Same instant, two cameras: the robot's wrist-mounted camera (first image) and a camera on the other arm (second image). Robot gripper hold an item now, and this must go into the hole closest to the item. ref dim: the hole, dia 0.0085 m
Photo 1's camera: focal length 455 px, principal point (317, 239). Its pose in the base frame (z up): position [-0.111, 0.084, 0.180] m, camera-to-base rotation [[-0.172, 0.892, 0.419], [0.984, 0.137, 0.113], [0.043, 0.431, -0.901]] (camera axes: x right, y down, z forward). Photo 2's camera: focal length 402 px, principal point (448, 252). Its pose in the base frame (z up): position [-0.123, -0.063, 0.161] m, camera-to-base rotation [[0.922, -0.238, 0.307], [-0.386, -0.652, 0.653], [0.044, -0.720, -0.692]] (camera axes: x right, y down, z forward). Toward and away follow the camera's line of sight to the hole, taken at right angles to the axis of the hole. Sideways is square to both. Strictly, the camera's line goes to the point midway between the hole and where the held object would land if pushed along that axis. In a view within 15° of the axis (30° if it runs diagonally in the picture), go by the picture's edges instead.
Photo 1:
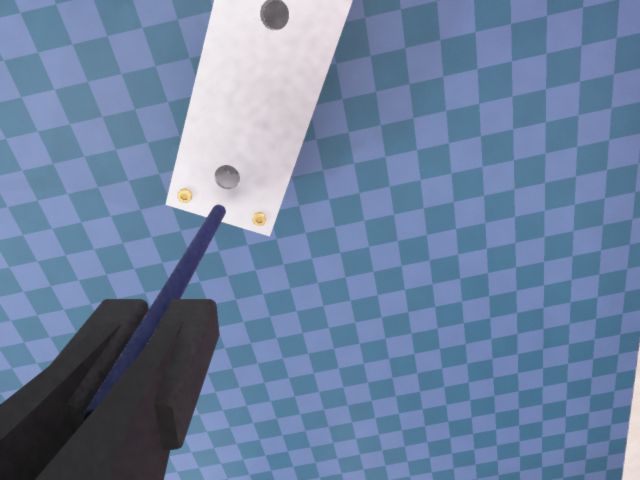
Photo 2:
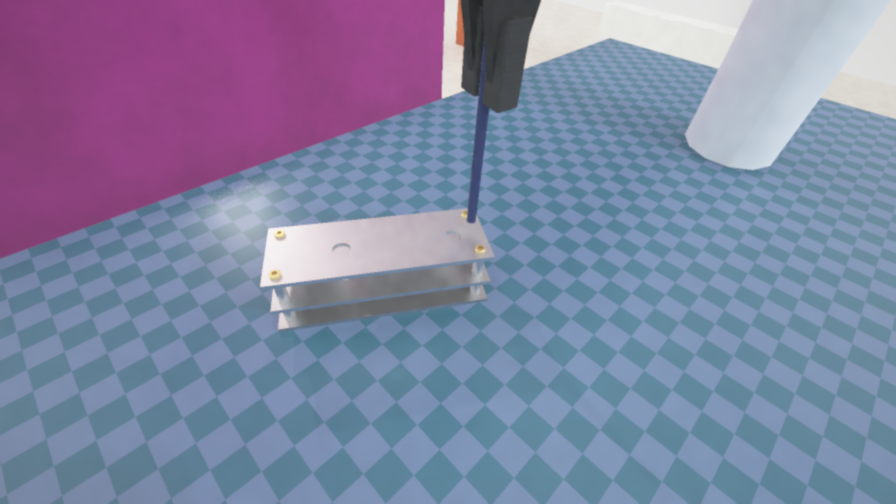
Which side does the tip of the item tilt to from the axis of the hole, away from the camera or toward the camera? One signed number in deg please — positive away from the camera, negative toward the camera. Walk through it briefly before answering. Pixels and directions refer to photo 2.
Tip at (471, 220)
50 mm back along its center line: (481, 124)
If it were straight, that would be at (482, 120)
The difference has a component of 3.3 px toward the camera
At about 1.18 px/mm, that's 3.3 / 1.18 = 2.8 mm
Its rear end leans asin(2.8 / 50) = 3° that way, so its tip points away from the camera
=> 3
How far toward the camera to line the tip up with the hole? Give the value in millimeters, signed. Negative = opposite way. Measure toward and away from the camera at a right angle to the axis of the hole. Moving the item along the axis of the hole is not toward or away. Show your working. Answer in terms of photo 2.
Photo 2: tip at (471, 220), hole at (451, 236)
Photo 1: tip at (219, 211), hole at (227, 177)
Let g be the gap along the axis, d the offset away from photo 2's camera, and s the offset to the right in photo 2
s ≈ 8.5 mm
In photo 2 it looks 8.2 mm out along the axis: 0.75 g + 0.66 d - 0.02 s = 8.2
In photo 1 it looks 2.0 mm across the axis (right is positive): 0.98 d - 0.18 s = 2.0
Solving: g = 8.0 mm, d = 3.6 mm
=> 3.6
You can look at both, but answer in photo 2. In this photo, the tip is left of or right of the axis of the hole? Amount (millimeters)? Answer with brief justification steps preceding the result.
Tip at (471, 220), hole at (451, 236)
Gap along the axis ≈ 8.0 mm
Pushed straight in, it lands at (469, 232)
Its miss has a component of 17.5 px right
Scale that way ≈ 2.06 px/mm
Offset = 17.5 / 2.06 = 8.5 mm
=> Right, 8.5 mm
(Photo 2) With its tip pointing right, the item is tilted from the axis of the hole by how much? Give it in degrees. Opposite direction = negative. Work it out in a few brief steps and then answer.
Tip at (471, 220)
50 mm back along its center line: (481, 124)
If it were straight, that would be at (482, 120)
The difference has a component of 0.2 px left
At about 2.59 px/mm, that's 0.2 / 2.59 = 0.1 mm
Its rear end leans asin(0.1 / 50) = 0° that way
=> 0
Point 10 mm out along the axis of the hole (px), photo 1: (222, 187)
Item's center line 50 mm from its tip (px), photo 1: (175, 286)
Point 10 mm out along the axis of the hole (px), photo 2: (453, 220)
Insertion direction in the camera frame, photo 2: [-0.04, 0.72, 0.69]
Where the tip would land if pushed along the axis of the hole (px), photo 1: (222, 202)
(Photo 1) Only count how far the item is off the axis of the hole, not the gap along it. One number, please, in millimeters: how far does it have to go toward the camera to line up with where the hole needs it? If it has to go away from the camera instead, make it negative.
+9.0 mm
